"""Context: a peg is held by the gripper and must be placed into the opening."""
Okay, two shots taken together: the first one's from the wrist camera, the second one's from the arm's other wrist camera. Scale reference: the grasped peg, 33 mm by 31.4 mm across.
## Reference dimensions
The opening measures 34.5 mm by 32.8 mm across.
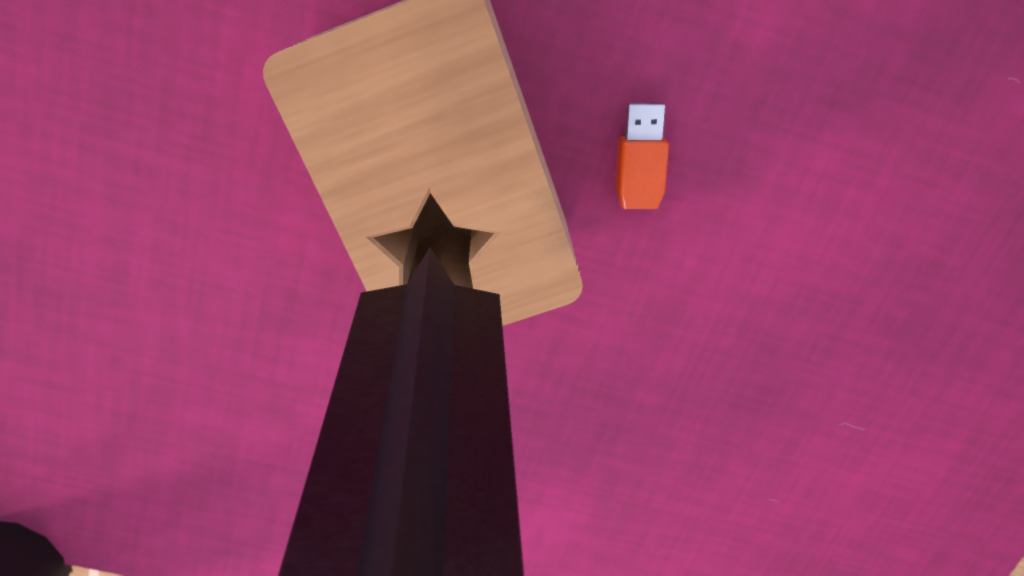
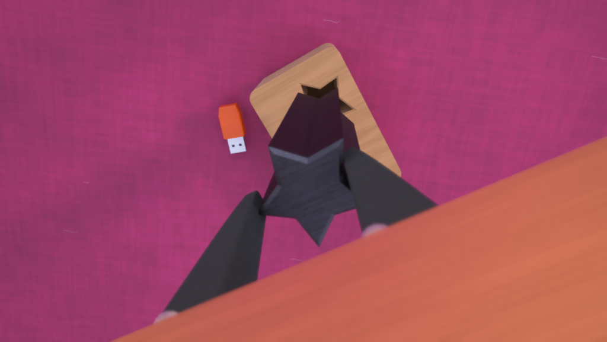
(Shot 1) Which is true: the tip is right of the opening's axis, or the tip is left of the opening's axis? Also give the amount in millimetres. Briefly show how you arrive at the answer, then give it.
Tip at (431, 310), opening at (434, 254)
Gap along the axis ≈ 34.0 mm
Pushed straight in, it lands at (440, 258)
Its miss has a component of 6.2 px right
Scale that way ≈ 3.52 px/mm
Offset = 6.2 / 3.52 = 1.8 mm
Final answer: Right, 1.8 mm

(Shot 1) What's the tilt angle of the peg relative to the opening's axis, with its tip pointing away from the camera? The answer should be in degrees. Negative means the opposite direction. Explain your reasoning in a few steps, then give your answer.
If it were straight, the peg would be seen about 27° from end-on
It's seen about 28° from end-on
Its tail end leans 28 - 27 = 1° away from the camera, so its tip points towards the camera
Final answer: -1

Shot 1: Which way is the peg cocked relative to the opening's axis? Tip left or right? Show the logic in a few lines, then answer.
Tip at (431, 310)
50 mm back along its center line: (418, 439)
If it were straight, that would be at (409, 432)
The difference has a component of 10.8 px right
At about 5.52 px/mm, that's 10.8 / 5.52 = 2.0 mm
Its tail end leans asin(2.0 / 50) = 2° that way, so its tip points left
Final answer: Left

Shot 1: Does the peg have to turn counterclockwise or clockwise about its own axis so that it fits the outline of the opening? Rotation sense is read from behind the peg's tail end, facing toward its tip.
Counterclockwise

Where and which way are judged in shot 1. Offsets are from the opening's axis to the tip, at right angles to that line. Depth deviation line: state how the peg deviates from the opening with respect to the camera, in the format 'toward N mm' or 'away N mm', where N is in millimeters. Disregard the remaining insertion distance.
away 0.6 mm

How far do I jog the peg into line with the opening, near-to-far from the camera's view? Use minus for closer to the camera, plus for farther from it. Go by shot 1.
-0.6 mm
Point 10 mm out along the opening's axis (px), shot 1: (432, 268)
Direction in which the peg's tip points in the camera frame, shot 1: [-0.05, -0.44, 0.90]
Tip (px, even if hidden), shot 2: (321, 116)
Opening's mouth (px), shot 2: (323, 105)
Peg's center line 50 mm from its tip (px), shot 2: (318, 138)
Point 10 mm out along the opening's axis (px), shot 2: (323, 109)
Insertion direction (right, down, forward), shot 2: [0.02, -0.33, 0.94]
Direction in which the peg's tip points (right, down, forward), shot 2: [0.06, -0.30, 0.95]
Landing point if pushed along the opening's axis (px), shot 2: (320, 104)

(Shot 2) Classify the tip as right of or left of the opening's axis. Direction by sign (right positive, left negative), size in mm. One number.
-1.7

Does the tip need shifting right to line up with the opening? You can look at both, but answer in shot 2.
Yes
